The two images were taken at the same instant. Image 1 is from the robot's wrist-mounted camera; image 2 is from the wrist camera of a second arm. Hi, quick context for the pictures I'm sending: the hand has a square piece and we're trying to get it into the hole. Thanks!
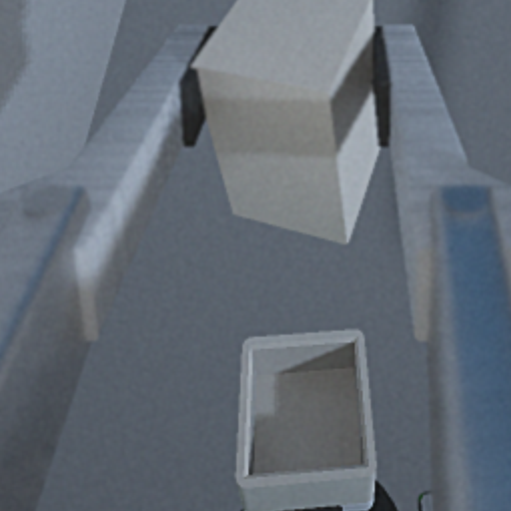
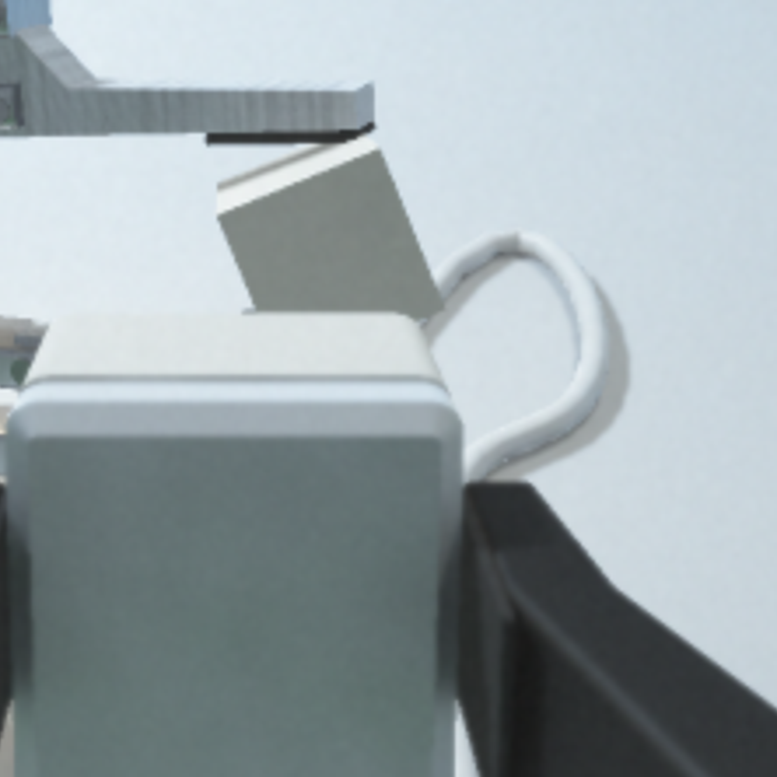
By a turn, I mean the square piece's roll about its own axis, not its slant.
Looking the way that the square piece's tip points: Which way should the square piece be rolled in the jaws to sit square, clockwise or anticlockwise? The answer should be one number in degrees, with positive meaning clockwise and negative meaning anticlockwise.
-18
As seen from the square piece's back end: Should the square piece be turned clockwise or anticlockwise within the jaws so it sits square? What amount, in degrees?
anticlockwise, 18 degrees
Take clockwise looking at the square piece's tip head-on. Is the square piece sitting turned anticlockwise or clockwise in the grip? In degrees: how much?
anticlockwise, 18 degrees
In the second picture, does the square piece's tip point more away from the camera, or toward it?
toward
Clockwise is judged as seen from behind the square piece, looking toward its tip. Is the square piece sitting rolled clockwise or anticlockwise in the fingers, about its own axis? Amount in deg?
clockwise, 18 degrees
